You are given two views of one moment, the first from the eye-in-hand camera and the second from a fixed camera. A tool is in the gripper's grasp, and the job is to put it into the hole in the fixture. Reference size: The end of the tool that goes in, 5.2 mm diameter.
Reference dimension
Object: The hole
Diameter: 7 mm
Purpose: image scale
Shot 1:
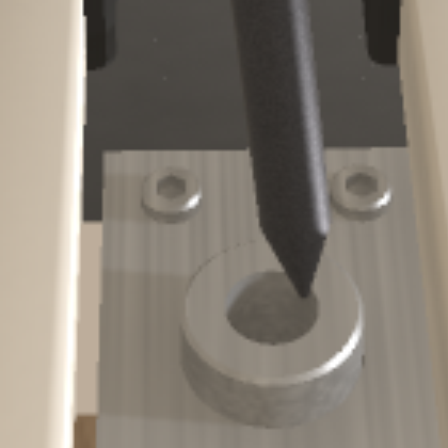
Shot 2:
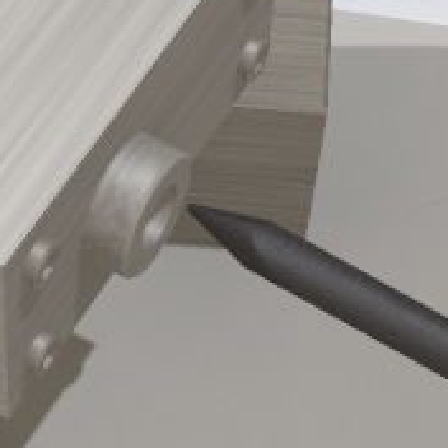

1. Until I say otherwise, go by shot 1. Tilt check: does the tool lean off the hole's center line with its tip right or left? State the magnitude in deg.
right, 5.5 degrees
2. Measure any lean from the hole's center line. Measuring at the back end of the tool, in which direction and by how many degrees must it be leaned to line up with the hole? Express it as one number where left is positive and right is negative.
-5.5°
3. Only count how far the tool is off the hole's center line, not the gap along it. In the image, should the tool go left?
Yes
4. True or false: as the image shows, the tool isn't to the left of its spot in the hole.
True
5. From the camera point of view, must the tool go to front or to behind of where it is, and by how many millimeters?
To behind, 1 mm
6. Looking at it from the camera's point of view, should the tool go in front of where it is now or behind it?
behind
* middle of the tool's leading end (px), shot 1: (304, 294)
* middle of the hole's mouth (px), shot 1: (271, 307)
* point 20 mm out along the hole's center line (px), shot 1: (273, 108)
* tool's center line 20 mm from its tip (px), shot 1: (280, 93)
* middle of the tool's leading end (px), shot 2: (189, 206)
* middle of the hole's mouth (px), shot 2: (159, 217)
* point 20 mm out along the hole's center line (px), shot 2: (339, 304)
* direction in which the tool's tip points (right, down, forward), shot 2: [-0.86, -0.50, 0.12]
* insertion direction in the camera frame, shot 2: [-0.86, -0.46, 0.21]
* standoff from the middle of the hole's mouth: 3 mm
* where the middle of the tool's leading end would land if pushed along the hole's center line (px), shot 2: (166, 195)
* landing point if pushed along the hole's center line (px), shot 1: (303, 318)
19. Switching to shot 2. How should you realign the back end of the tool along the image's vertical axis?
Tilt it up
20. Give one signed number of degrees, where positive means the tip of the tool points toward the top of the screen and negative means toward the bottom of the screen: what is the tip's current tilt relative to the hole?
3.0
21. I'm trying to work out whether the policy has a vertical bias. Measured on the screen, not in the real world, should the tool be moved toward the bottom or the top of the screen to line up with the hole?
Bottom
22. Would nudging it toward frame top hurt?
Yes
